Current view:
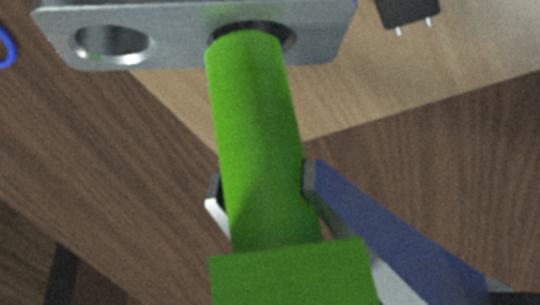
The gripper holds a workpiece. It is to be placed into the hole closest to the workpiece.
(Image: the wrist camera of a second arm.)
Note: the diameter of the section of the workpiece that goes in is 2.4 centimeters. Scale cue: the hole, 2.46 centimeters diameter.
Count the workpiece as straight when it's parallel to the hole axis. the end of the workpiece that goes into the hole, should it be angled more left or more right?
right
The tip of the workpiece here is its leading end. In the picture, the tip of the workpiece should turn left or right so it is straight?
right
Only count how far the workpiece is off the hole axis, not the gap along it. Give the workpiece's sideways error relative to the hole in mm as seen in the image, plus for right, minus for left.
-3.4 mm
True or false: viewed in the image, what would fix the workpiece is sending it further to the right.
True
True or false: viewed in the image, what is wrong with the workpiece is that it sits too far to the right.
False
